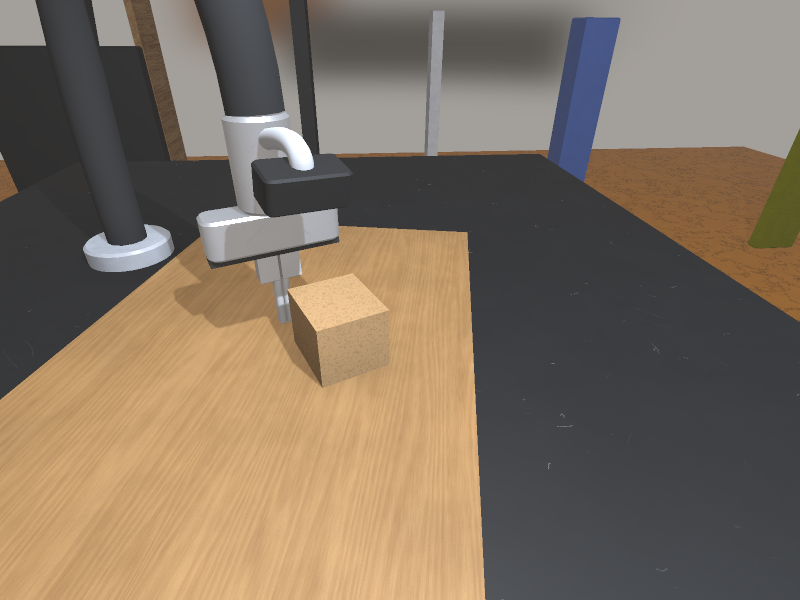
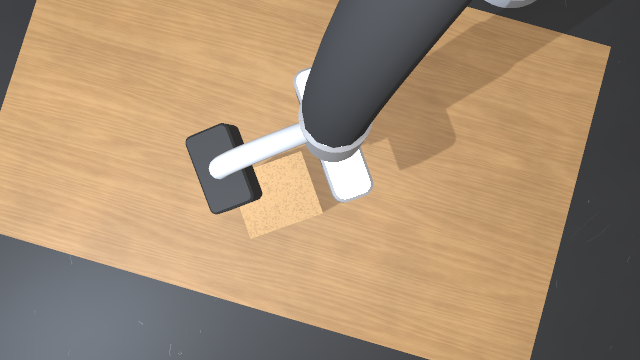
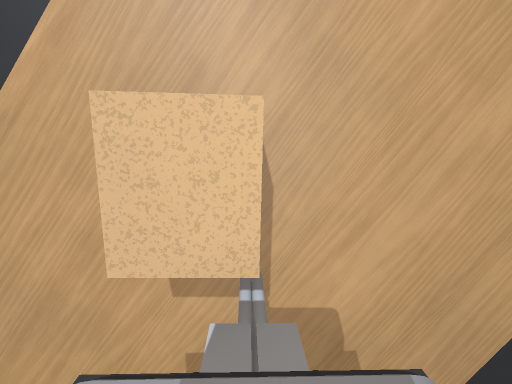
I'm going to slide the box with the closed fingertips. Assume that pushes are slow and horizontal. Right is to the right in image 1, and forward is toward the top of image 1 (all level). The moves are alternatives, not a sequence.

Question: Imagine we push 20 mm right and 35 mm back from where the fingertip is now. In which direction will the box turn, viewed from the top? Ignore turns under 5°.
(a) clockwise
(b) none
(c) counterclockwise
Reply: c

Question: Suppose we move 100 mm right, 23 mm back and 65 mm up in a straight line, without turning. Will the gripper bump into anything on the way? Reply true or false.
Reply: true

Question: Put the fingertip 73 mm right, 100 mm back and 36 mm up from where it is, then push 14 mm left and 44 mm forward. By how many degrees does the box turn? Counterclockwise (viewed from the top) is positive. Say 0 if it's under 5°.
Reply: 0

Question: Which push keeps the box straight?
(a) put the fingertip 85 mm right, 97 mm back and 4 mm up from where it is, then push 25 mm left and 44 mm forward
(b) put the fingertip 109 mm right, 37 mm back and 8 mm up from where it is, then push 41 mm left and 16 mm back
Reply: (a)

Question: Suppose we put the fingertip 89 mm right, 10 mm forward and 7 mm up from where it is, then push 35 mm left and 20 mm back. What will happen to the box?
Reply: It slides, and turns counterclockwise by about 25° (seen from above).

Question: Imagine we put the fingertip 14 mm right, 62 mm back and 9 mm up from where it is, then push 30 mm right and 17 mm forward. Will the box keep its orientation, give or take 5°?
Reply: Yes.
